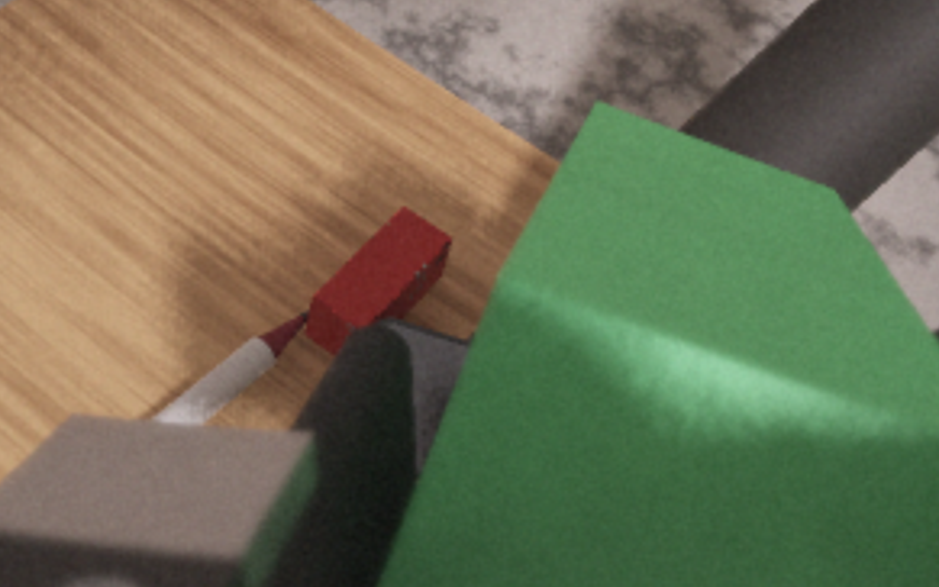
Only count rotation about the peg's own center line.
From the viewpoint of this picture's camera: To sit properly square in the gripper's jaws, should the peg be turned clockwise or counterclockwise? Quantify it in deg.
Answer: Counterclockwise, 21°
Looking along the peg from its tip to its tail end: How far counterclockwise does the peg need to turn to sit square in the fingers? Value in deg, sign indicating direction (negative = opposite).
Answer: -21
